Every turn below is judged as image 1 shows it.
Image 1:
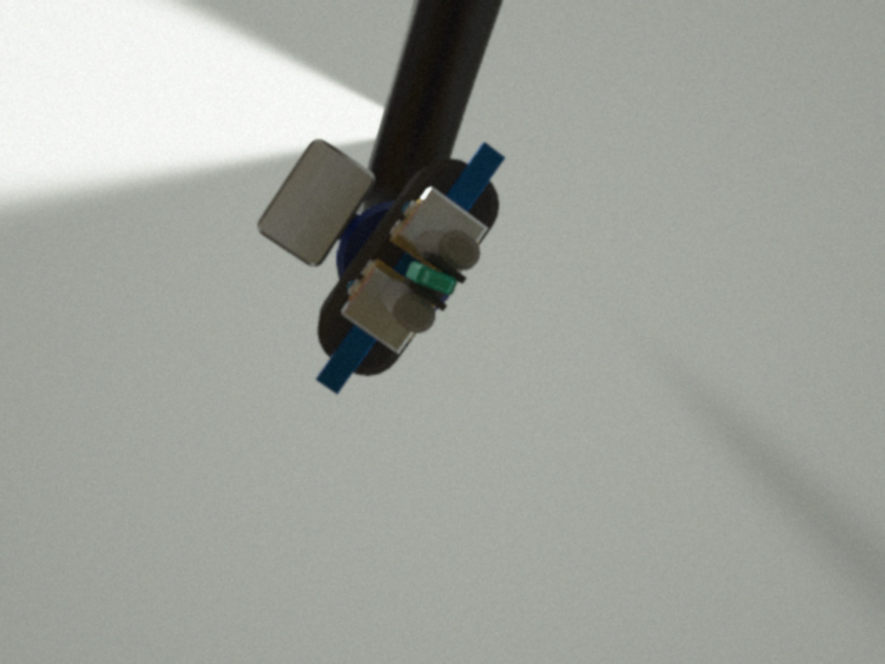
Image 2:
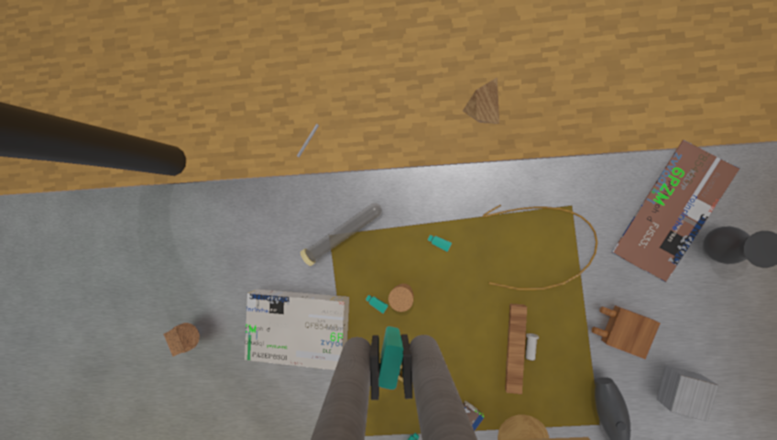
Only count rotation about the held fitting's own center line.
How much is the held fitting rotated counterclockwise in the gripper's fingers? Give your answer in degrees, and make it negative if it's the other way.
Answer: 14
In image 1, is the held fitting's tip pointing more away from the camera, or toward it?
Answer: toward
